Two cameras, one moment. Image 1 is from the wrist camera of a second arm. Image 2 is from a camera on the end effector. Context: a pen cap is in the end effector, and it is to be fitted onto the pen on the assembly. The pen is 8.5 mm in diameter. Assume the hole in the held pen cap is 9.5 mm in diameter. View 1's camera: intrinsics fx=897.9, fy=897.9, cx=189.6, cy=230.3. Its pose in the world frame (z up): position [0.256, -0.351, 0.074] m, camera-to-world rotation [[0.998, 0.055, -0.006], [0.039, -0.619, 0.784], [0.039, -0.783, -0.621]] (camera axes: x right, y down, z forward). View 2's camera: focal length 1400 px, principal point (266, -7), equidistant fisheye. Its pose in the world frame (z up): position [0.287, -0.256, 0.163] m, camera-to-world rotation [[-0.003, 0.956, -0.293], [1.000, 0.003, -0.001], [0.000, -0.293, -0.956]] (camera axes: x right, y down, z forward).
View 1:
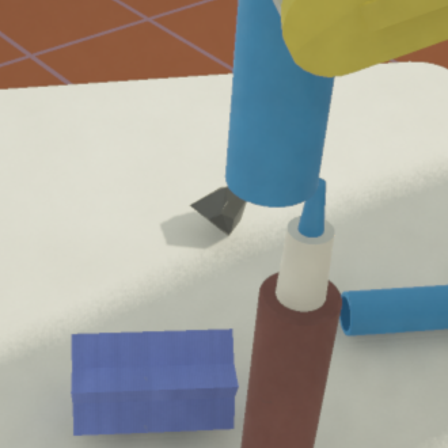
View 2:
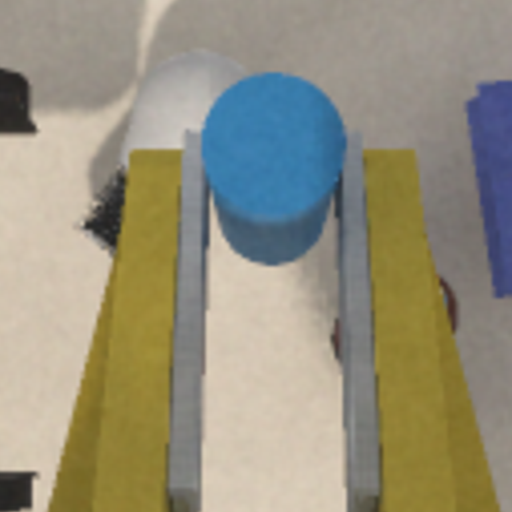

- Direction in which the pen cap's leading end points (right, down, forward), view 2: [0.00, 0.29, 0.96]
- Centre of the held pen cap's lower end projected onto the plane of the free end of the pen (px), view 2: (271, 227)
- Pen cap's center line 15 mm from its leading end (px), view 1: (283, 78)
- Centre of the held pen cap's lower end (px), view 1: (271, 181)
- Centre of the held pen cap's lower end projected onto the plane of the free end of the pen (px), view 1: (262, 256)
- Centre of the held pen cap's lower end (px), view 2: (271, 212)
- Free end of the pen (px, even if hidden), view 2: (426, 301)
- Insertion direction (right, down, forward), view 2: [0.00, 0.29, 0.96]
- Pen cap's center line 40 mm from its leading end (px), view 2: (273, 145)
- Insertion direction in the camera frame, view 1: [-0.04, 0.78, 0.62]

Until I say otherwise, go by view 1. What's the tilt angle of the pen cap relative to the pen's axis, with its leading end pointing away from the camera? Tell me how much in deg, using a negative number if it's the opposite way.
0
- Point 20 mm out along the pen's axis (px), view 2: (447, 286)
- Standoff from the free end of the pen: 12.6 mm
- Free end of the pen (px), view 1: (318, 182)

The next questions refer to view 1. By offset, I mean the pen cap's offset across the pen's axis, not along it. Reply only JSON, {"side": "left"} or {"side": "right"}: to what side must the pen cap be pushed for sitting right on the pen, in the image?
{"side": "right"}

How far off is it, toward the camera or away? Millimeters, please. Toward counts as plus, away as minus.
+19.6 mm

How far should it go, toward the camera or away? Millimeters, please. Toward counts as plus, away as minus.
-19.6 mm
